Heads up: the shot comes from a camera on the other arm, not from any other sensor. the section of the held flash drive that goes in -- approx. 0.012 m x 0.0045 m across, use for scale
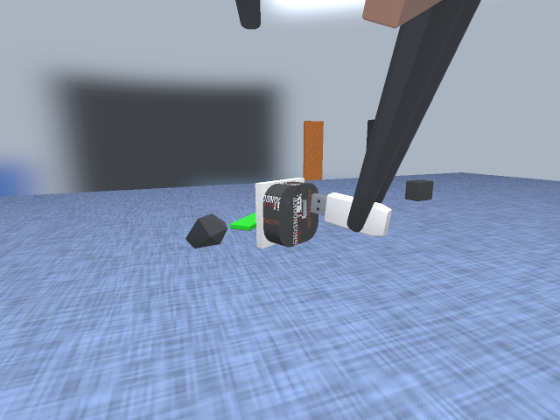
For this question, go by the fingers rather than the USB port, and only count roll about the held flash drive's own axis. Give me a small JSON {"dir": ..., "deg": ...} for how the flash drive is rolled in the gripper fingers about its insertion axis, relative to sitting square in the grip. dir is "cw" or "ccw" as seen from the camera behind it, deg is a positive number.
{"dir": "cw", "deg": 25}

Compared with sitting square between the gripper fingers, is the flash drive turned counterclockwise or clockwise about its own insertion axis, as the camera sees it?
Clockwise

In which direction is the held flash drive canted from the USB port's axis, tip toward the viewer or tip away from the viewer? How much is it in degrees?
Toward, 8 deg

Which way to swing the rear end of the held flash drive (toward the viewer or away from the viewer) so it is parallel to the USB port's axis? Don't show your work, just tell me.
Toward

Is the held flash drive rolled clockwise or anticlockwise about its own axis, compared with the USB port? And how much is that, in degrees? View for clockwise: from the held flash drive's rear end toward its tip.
Anticlockwise, 3 deg

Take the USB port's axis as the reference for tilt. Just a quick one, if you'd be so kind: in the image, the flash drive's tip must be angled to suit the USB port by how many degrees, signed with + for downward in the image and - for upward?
+6°

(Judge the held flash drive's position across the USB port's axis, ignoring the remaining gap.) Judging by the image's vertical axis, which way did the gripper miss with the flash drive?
Up

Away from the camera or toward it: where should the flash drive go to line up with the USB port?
Toward it

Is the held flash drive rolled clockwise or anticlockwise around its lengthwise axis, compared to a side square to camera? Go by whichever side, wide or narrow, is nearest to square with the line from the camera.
Anticlockwise
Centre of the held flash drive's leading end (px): (312, 202)
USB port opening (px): (304, 209)
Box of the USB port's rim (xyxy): [301, 199, 306, 218]
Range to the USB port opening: 19.6 cm
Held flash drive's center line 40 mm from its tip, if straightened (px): (369, 211)
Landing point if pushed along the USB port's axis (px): (307, 201)
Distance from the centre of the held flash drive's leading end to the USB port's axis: 5.5 mm
